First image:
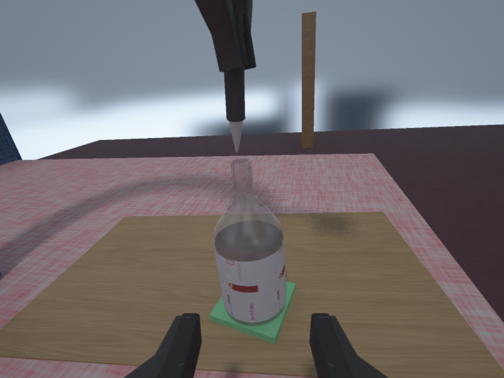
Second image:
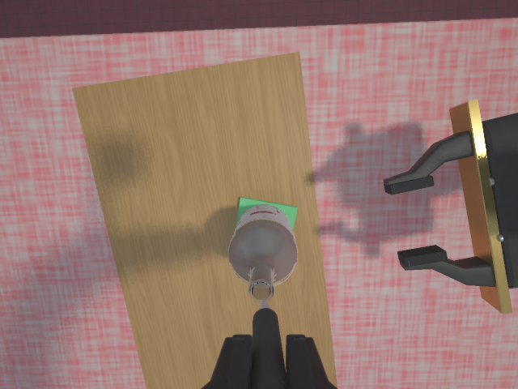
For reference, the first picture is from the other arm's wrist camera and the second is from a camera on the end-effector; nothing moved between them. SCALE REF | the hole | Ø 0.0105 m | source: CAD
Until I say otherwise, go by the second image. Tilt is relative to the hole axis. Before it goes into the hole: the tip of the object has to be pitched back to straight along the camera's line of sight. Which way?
Toward the lens

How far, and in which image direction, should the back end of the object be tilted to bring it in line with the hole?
2.1° to the left

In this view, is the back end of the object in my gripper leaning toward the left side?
No

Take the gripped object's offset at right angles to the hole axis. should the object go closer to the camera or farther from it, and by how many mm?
closer to the camera, 1.2 mm

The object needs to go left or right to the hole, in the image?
Left

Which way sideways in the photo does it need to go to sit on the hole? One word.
left
